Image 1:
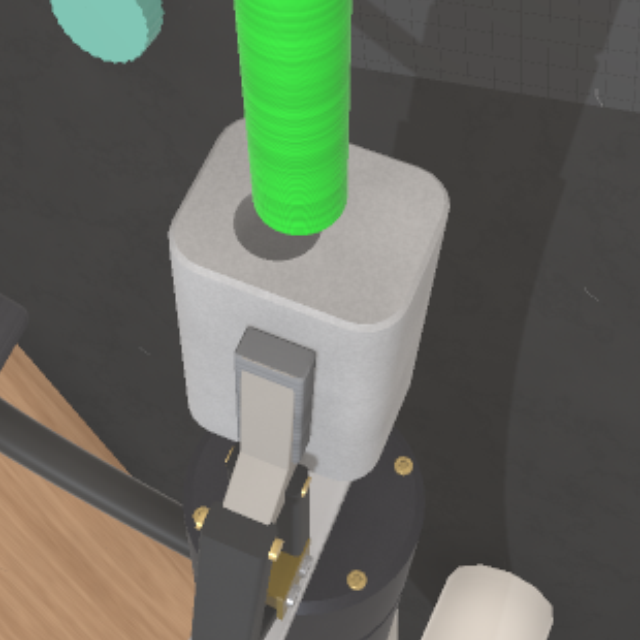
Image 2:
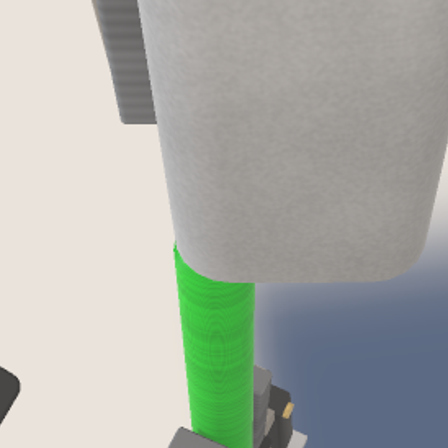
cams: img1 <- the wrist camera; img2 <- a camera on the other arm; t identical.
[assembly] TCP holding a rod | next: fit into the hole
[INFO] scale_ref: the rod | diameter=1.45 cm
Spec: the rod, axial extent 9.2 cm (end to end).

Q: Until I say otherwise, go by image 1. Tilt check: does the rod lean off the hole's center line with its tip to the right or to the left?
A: Right
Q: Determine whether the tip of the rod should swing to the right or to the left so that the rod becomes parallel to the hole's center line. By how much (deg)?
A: 2 degrees left
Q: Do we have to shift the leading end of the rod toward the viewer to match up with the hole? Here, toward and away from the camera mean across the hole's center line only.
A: No
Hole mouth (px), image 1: (277, 222)
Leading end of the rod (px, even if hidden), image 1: (300, 198)
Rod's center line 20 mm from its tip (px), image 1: (297, 120)
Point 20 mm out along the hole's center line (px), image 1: (278, 155)
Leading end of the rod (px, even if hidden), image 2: (214, 244)
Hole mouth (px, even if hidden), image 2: (275, 185)
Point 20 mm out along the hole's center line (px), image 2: (276, 260)
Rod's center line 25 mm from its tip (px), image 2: (217, 321)
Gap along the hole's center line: 27 mm
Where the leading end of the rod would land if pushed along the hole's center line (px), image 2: (204, 142)
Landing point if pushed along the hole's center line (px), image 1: (296, 287)
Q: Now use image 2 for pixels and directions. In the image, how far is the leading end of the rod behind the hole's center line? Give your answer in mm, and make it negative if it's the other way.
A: 9
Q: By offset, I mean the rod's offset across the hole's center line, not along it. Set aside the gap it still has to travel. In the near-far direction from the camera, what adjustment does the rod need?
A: Move it nearer the camera.
